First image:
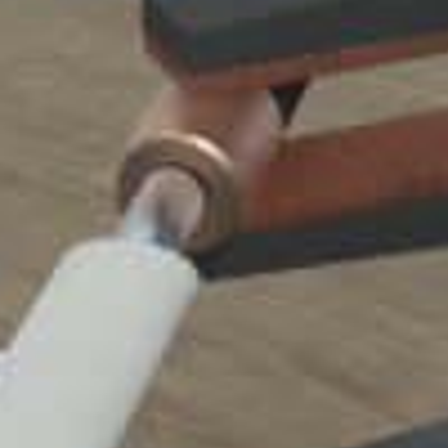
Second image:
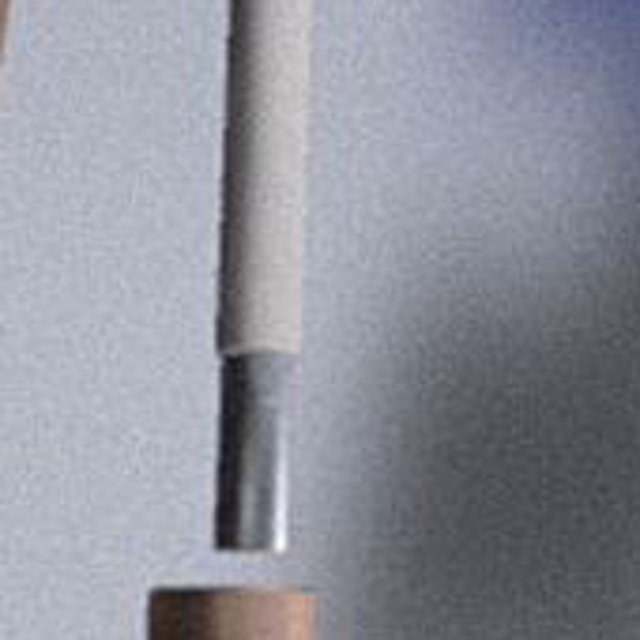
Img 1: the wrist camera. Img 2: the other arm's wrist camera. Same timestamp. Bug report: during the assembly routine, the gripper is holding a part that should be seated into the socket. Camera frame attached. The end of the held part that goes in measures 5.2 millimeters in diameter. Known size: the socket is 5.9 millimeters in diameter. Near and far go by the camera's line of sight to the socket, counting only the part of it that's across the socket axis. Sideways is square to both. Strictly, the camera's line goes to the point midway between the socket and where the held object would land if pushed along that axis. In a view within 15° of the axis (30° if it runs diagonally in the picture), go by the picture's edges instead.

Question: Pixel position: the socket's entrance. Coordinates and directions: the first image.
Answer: [176, 195]
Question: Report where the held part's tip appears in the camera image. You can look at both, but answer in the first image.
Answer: [173, 195]
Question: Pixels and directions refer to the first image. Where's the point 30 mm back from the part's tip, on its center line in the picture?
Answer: [67, 385]
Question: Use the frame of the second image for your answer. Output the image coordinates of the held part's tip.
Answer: [250, 552]
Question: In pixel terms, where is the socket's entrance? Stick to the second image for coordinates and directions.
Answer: [231, 586]
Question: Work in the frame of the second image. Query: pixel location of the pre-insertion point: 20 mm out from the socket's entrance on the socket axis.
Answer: [242, 292]
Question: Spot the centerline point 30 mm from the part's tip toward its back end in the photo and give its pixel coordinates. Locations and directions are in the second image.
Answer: [265, 119]
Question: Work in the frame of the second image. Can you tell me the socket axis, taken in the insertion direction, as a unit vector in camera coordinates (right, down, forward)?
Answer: [0.00, 0.96, -0.27]
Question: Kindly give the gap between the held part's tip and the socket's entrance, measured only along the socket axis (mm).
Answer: 2 mm
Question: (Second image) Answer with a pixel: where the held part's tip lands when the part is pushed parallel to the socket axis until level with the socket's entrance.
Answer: [248, 586]
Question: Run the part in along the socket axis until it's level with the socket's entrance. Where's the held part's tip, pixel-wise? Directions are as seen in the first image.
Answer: [181, 182]
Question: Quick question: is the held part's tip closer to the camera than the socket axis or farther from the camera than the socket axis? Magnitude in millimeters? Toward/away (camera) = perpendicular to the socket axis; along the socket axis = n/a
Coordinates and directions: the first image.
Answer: Closer, 1 mm
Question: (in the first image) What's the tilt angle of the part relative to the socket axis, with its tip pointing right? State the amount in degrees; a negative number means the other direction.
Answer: 0
